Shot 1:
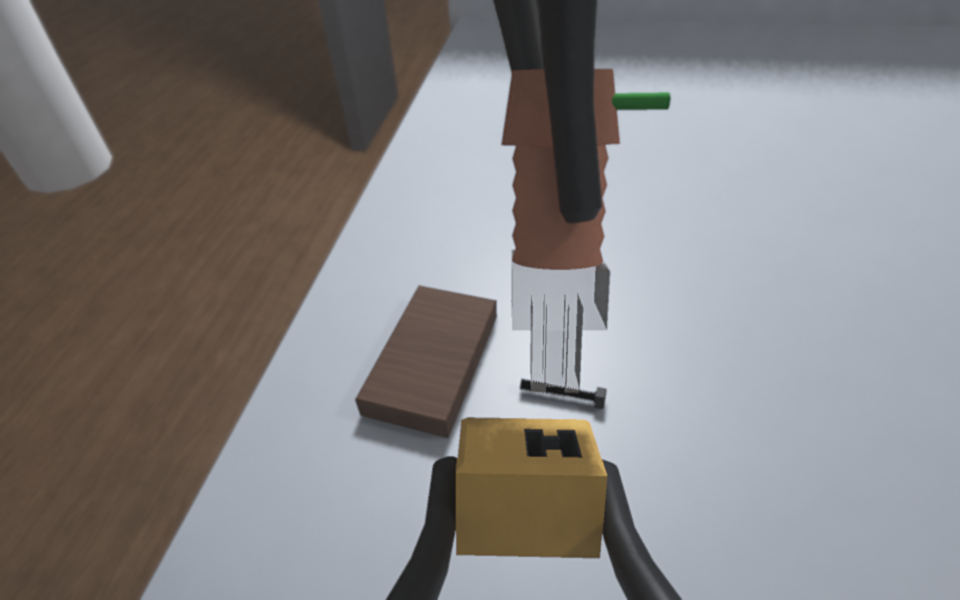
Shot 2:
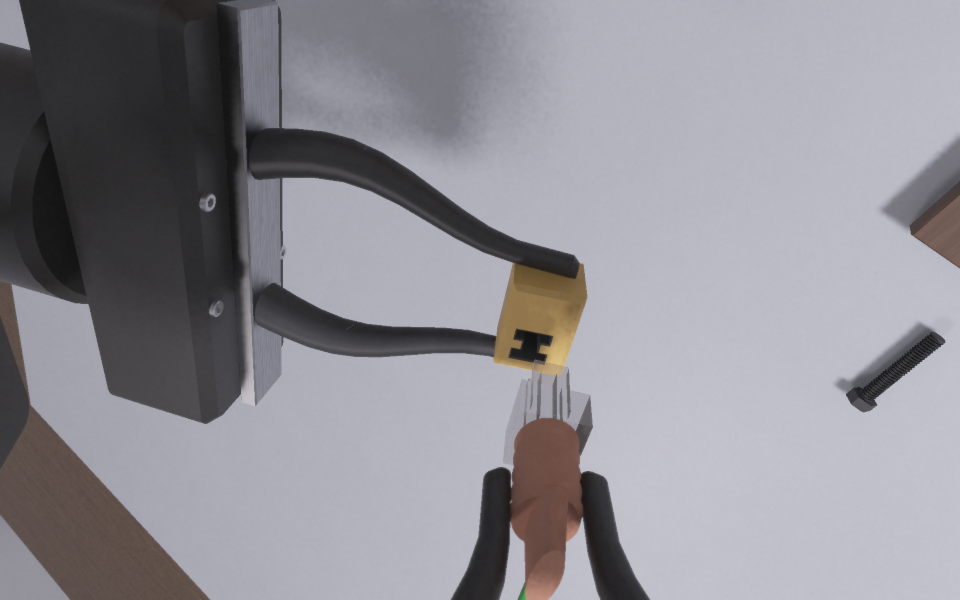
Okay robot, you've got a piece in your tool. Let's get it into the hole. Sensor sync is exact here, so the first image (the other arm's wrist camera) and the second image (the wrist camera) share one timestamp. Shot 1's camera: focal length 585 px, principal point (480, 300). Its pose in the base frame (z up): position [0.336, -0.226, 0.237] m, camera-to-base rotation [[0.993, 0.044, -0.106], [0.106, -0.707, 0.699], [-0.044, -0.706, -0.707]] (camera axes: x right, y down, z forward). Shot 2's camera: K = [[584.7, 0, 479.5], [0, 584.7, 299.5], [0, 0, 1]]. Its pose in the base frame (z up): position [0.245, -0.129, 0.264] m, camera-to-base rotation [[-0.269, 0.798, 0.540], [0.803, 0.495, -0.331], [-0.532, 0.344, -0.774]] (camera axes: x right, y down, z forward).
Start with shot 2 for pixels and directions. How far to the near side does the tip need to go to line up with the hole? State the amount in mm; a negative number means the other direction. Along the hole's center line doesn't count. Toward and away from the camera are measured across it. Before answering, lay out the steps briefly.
Shot 2: tip at (547, 376), hole at (530, 347)
Shot 1: tip at (553, 382), hole at (552, 442)
Let g be the gap along the axis, d the offset away from shot 2's camera, and s the offset to the right in shot 2
s ≈ 4.5 mm
In shot 2 it looks 7.4 mm out along the axis: 0.6 g + 0.8 d - 0.02 s = 7.4
In shot 1 it looks 11.6 mm out along the axis: 0.86 g + 0.17 d + 0.48 s = 11.6
Solving: g = 10.7 mm, d = 1.3 mm
Answer: 1.3
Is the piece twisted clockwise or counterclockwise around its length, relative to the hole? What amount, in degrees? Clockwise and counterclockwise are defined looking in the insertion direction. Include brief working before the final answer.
Across its tip, its midline runs from (531, 372) to (563, 379)
Matched to the hole, that would run from (530, 372) to (563, 379)
So it's rolled about 1° clockwise
Answer: clockwise, 1°
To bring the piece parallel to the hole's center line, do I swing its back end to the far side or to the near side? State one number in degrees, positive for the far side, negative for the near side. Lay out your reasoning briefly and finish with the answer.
Tip at (547, 376)
50 mm back along its center line: (545, 541)
If it were straight, that would be at (548, 546)
The difference has a component of 4.8 px to the near side
At about 3.28 px/mm, that's 4.8 / 3.28 = 1.5 mm
Its back end leans asin(1.5 / 50) = 2° that way, so its tip points to the far side
Answer: 2
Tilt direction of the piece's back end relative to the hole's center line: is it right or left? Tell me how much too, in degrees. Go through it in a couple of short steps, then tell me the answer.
Tip at (547, 376)
50 mm back along its center line: (545, 541)
If it were straight, that would be at (548, 546)
The difference has a component of 3.6 px left
At about 5.34 px/mm, that's 3.6 / 5.34 = 0.7 mm
Its back end leans asin(0.7 / 50) = 1° that way, so its tip points right
Answer: left, 1°
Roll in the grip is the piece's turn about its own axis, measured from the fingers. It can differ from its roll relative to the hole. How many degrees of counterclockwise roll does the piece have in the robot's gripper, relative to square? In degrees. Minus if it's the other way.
-12
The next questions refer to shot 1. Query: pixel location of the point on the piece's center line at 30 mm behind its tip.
(557, 233)
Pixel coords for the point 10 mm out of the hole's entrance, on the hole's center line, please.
(554, 396)
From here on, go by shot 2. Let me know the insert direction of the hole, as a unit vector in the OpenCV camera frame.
[0.09, -0.54, 0.84]
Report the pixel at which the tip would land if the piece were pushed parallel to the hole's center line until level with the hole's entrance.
(546, 351)
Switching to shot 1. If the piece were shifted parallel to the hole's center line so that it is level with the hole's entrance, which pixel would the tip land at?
(551, 430)
